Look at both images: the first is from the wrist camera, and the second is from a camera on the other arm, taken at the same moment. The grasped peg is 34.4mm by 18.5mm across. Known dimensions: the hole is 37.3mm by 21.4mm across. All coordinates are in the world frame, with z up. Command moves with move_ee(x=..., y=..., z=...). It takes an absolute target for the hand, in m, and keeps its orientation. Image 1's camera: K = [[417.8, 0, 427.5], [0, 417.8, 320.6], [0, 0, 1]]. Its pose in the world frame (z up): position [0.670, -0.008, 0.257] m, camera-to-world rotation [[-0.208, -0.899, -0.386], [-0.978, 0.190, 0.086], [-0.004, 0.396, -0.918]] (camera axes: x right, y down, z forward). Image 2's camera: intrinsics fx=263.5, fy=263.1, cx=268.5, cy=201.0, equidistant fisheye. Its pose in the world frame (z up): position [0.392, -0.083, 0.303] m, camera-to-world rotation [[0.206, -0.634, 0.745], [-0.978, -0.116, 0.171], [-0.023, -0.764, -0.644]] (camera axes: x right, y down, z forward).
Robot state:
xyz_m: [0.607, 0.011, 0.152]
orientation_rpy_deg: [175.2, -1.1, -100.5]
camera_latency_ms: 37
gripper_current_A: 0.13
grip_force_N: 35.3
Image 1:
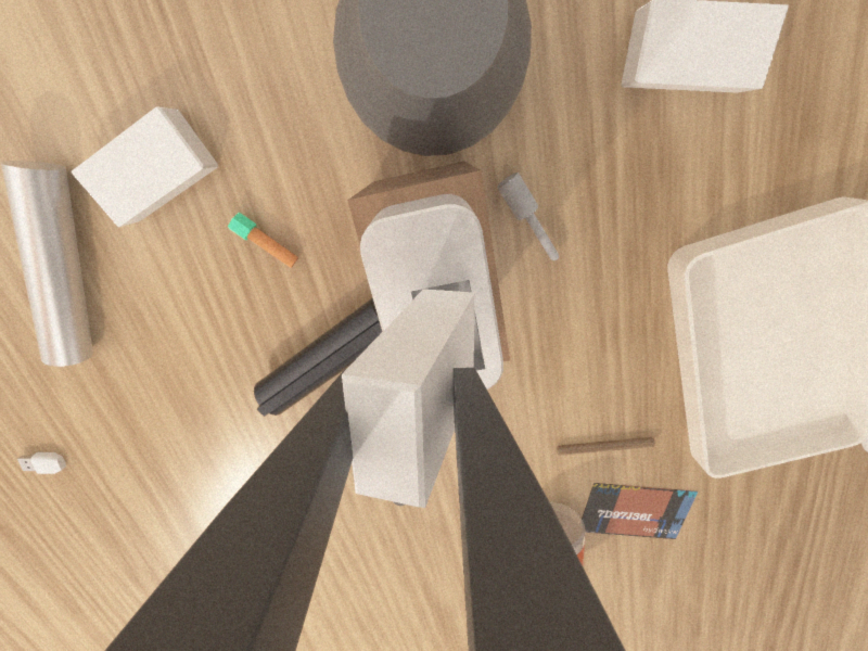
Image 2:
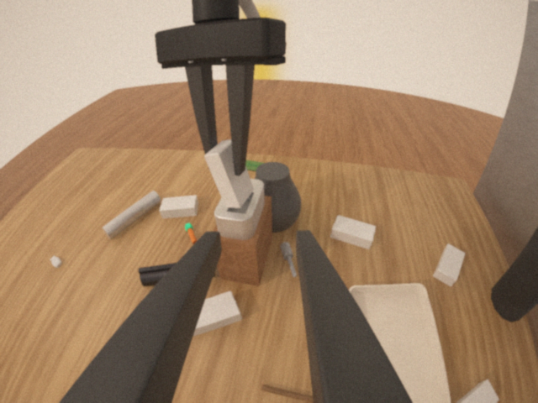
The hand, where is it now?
[0.607, 0.011, 0.152]

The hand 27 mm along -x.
move_ee(x=0.580, y=0.011, z=0.152)

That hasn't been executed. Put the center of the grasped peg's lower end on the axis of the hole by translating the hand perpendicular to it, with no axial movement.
move_ee(x=0.606, y=0.011, z=0.152)
